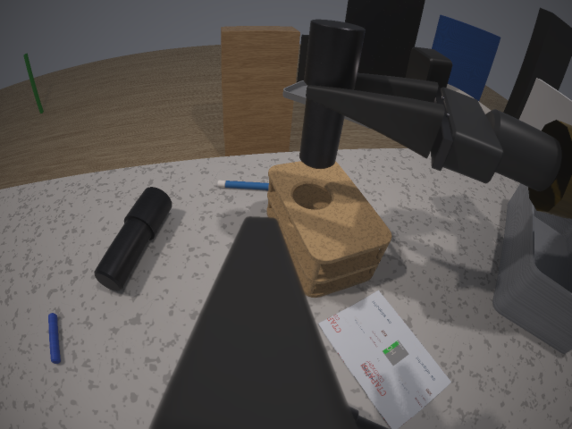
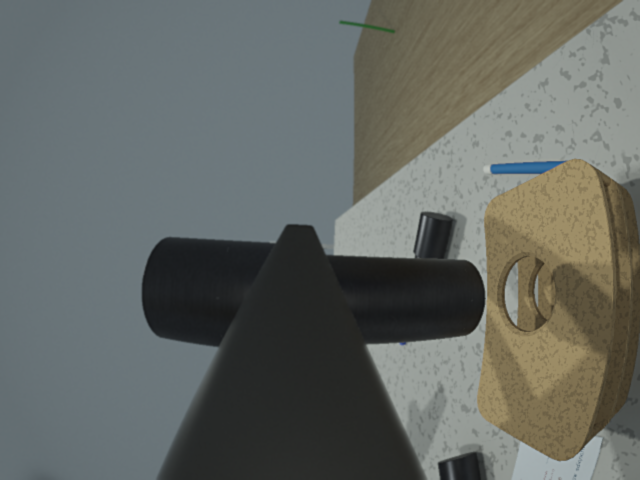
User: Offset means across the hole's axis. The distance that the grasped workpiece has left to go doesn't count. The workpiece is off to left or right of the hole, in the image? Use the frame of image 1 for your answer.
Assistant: Left
